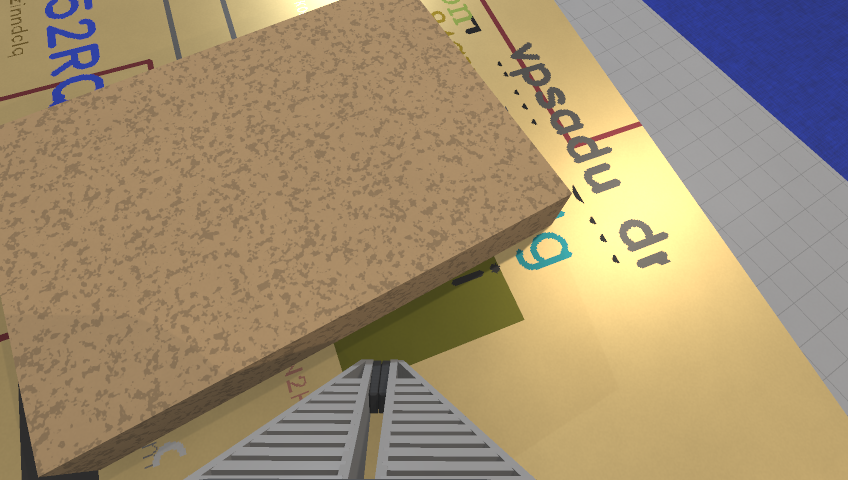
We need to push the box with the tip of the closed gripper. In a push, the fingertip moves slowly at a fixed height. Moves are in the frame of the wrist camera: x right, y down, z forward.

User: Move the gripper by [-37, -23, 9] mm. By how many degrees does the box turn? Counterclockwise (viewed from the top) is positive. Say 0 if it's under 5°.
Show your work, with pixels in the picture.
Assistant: The push goes from [382, 369] to [266, 287].
In the picture, it goes mostly left.
The center of mass is at [275, 183].
The push's line passes below the center of mass.
Pushing left, below the center of mass, turns it clockwise.
Answer: -14

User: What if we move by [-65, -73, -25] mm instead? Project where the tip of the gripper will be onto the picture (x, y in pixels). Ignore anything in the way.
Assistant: [98, 94]

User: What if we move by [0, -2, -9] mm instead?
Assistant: [379, 369]
